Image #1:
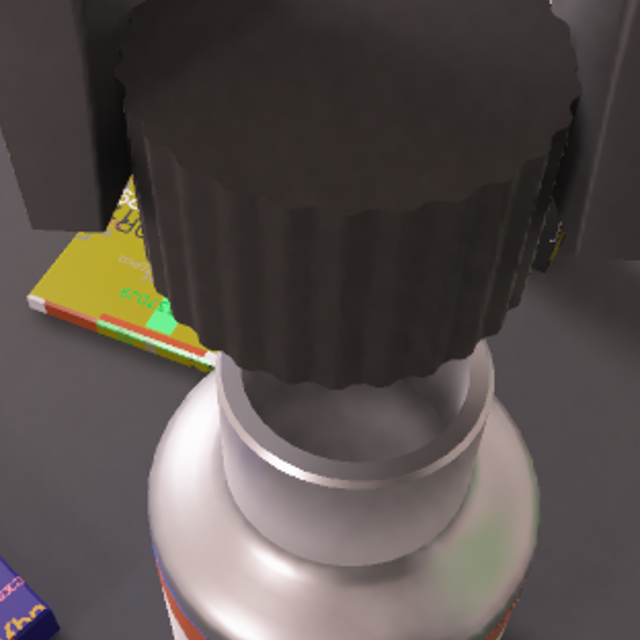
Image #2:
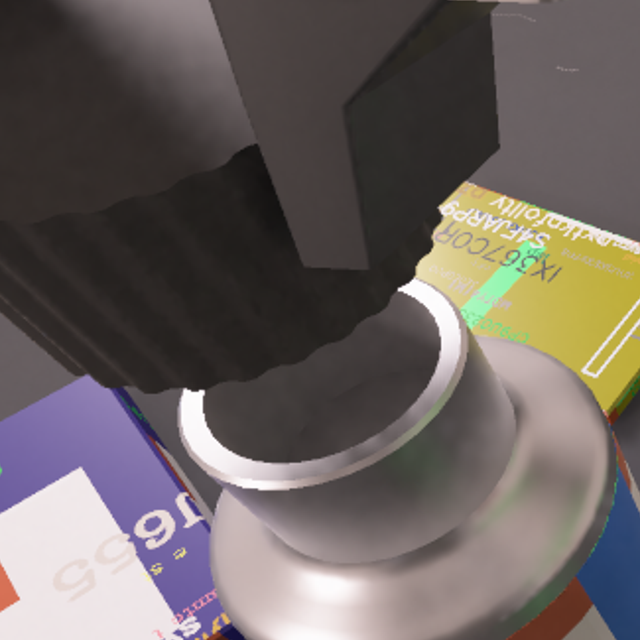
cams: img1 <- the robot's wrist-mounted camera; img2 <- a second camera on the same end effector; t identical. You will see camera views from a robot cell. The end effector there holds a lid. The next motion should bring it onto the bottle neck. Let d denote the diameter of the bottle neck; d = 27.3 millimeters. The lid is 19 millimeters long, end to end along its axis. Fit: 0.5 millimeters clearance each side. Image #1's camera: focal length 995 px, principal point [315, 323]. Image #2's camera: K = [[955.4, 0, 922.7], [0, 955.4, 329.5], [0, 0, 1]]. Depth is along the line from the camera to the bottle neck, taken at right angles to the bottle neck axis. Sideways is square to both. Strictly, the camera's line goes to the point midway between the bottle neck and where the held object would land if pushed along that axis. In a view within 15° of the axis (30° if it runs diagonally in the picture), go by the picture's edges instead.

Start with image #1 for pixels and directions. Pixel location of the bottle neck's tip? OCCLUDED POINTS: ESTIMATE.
[355, 362]

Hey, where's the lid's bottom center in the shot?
[339, 231]

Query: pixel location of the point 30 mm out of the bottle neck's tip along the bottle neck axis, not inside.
[376, 123]

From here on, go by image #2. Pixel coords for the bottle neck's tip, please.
[325, 367]

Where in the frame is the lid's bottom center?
[248, 241]

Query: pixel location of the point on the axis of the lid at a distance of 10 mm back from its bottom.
[185, 159]

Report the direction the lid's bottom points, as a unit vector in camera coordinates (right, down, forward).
[-0.02, 0.62, 0.78]

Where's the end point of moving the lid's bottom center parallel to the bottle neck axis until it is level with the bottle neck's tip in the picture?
[320, 335]

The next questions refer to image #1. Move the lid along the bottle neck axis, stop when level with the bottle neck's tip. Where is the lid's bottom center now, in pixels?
[333, 328]

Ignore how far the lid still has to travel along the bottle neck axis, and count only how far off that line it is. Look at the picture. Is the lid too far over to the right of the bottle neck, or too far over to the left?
left

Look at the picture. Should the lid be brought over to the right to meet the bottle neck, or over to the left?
right

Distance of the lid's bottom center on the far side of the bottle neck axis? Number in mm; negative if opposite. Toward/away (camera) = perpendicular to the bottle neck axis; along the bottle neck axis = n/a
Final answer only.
4.0

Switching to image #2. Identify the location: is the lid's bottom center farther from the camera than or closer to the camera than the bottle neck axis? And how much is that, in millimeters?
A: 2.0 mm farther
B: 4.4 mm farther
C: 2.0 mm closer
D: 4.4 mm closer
B

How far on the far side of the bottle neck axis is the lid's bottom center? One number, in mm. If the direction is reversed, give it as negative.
4.4
